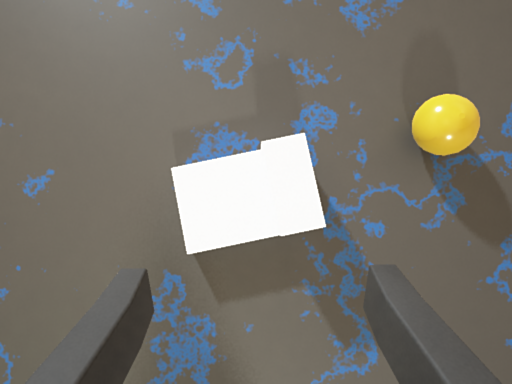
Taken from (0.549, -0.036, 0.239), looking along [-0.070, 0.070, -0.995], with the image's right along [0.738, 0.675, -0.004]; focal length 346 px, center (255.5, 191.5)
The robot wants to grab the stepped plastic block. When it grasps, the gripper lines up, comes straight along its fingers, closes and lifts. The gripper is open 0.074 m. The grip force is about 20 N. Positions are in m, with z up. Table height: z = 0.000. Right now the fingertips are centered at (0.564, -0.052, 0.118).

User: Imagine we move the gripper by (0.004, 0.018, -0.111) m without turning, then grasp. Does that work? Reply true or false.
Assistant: false
